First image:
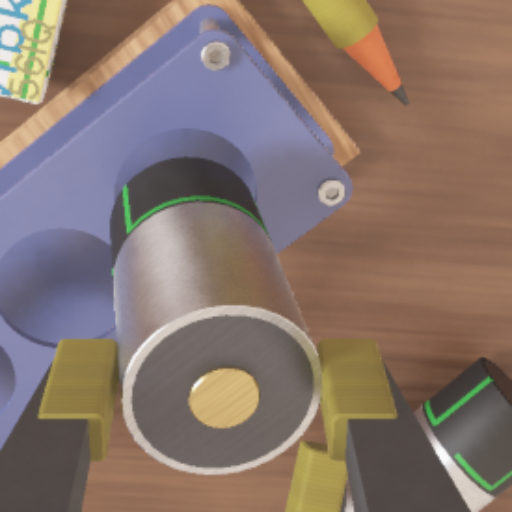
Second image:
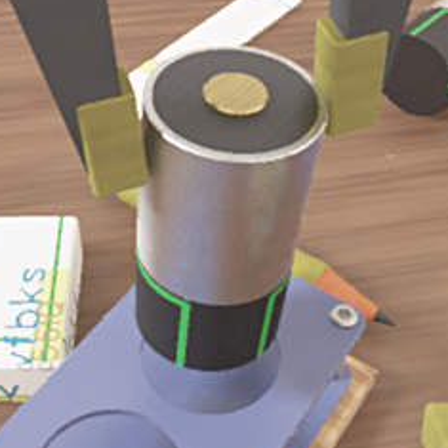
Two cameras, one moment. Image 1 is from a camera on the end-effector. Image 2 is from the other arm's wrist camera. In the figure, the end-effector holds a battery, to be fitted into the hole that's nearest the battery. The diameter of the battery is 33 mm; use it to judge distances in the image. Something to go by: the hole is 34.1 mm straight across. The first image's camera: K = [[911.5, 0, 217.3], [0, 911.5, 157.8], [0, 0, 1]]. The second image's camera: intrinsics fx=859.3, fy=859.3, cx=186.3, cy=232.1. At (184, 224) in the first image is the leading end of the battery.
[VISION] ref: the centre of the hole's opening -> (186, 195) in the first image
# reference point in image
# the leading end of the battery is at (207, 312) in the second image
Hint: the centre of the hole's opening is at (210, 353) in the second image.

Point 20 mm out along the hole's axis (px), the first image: (189, 233)
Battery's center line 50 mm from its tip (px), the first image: (214, 355)
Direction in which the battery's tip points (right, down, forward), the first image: [-0.14, -0.38, 0.91]
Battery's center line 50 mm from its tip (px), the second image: (229, 145)
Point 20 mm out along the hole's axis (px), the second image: (211, 301)
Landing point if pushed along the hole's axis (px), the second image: (206, 353)
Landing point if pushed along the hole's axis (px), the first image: (181, 194)

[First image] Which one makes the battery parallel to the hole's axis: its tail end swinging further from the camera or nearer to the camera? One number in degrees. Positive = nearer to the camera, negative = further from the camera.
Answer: +1

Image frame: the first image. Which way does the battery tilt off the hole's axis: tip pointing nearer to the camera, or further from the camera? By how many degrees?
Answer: Nearer, 1 degree

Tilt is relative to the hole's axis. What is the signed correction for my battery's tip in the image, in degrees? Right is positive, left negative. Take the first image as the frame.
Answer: 4°

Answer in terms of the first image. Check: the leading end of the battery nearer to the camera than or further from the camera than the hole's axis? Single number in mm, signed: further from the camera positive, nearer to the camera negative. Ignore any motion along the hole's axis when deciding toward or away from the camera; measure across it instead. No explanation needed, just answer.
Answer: -0.4

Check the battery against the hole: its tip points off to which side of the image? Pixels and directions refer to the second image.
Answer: Left
